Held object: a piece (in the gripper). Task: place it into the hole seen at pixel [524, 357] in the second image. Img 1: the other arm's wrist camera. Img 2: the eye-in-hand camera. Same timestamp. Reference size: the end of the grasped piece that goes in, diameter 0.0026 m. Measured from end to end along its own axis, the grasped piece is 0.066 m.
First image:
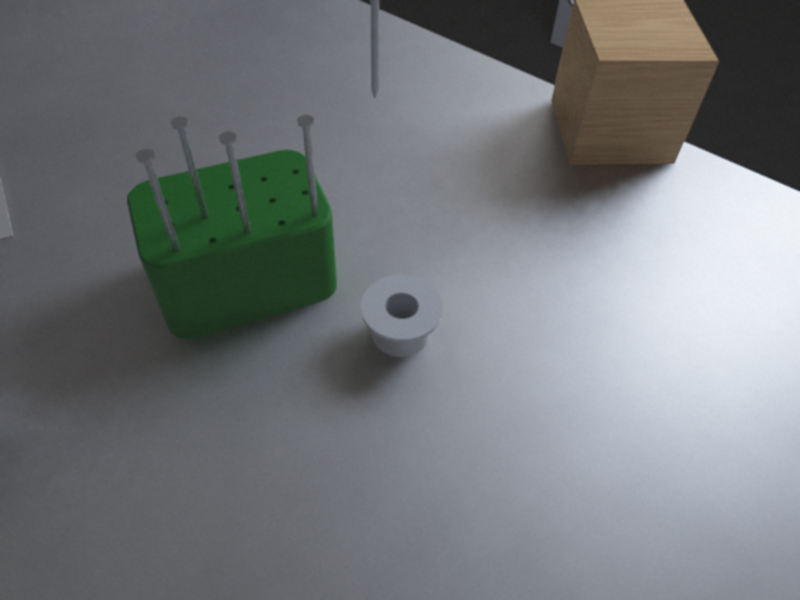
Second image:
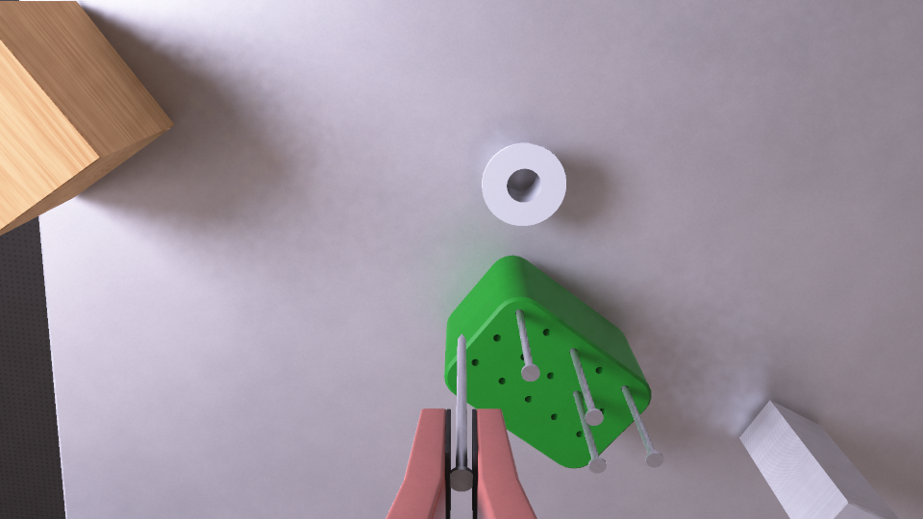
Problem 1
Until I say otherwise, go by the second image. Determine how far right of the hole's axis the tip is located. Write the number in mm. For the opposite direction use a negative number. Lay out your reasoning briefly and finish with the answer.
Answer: Tip at (461, 334), hole at (524, 357)
Gap along the axis ≈ 44.4 mm
Pushed straight in, it lands at (461, 277)
Its miss has a component of 54.1 px left
Scale that way ≈ 2.75 px/mm
Offset = 54.1 / 2.75 = 19.7 mm
=> -19.7
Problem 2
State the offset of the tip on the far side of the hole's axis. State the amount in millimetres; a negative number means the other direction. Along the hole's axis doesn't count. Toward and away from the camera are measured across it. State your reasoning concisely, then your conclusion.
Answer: The second image: tip at (461, 334), hole at (524, 357)
The first image: tip at (374, 98), hole at (272, 200)
Let g be the gap along the axis, d the offset away from the second image's camera, and s the offset to the right in the second image
s ≈ -19.7 mm
In the second image it looks -9.5 mm out along the axis: 0.49 g + 0.87 d + 0.07 s = -9.5
In the first image it looks 29.2 mm out along the axis: 0.74 g + 0.41 d - 0.54 s = 29.2
Solving: g = 44.0 mm, d = -34.1 mm
=> -34.1
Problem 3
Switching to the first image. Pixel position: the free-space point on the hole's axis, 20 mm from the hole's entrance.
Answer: (265, 159)
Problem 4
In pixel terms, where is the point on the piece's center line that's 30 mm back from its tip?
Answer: (374, 14)
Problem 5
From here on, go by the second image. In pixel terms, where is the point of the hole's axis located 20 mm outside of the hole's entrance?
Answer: (529, 385)
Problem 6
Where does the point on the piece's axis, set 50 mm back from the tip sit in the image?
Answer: (461, 434)
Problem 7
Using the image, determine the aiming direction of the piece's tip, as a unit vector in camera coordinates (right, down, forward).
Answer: [0.00, -0.35, 0.94]
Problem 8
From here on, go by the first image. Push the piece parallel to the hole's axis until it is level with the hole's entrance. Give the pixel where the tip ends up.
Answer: (375, 195)
